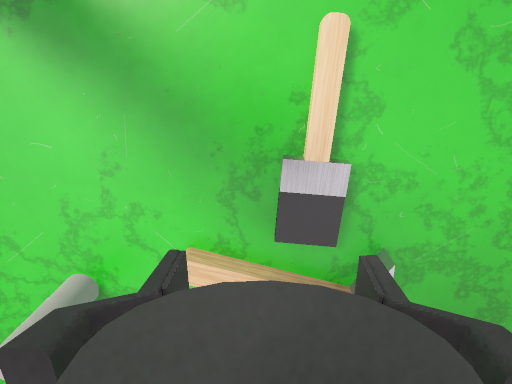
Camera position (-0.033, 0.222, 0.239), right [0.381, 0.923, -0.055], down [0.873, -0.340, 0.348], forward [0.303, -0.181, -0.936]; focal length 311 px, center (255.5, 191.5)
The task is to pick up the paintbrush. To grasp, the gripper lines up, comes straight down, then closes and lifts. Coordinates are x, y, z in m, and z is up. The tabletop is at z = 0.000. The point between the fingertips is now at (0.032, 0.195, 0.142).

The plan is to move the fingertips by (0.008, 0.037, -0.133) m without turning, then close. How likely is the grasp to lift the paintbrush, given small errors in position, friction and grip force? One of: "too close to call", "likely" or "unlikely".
too close to call
